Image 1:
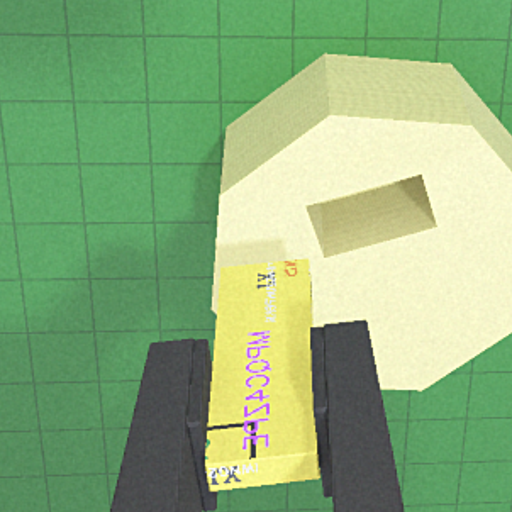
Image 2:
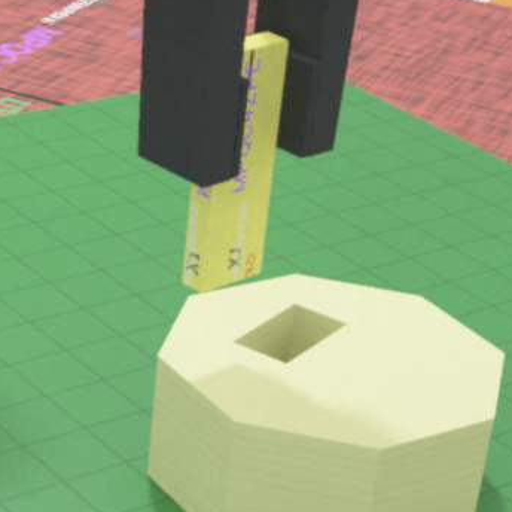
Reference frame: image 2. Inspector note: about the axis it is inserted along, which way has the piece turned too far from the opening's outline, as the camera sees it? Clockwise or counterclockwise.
clockwise

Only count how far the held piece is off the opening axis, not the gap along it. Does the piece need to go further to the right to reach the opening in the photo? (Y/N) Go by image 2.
Y

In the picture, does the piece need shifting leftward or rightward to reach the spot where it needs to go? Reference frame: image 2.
It needs shifting rightward.

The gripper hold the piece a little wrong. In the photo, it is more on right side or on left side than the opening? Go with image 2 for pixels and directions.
Left side

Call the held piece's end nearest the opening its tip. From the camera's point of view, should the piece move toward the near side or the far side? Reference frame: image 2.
Toward the far side.
